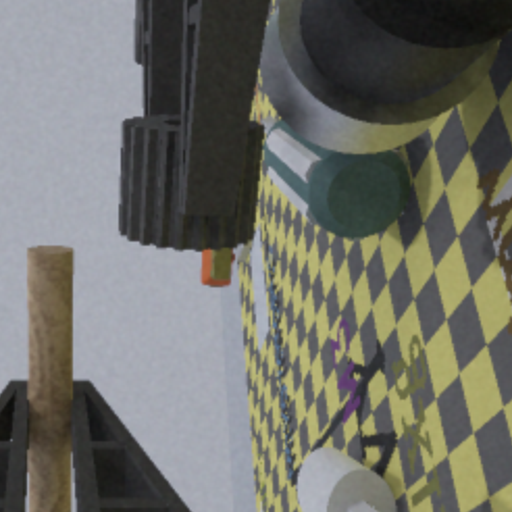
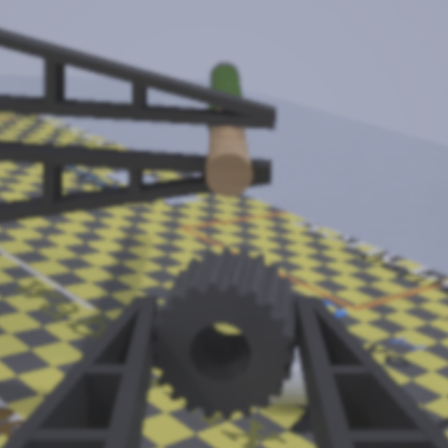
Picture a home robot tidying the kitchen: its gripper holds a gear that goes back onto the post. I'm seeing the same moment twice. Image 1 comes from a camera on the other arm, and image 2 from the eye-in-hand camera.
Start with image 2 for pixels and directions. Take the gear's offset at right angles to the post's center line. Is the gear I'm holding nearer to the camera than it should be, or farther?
It's farther than it should be.

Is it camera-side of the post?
No.

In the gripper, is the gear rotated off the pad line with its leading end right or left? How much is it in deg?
Right, 7°

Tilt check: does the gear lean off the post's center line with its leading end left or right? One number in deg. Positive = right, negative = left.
7
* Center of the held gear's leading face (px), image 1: (185, 232)
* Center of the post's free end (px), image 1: (50, 249)
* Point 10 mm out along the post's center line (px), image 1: (50, 192)
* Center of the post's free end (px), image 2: (229, 175)
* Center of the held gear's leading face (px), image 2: (232, 308)
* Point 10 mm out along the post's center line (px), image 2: (229, 189)
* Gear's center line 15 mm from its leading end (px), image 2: (223, 342)
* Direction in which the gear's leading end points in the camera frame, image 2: [0.13, -0.22, 0.97]
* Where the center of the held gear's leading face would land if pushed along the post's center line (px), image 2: (232, 302)
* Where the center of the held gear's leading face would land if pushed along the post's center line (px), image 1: (184, 247)
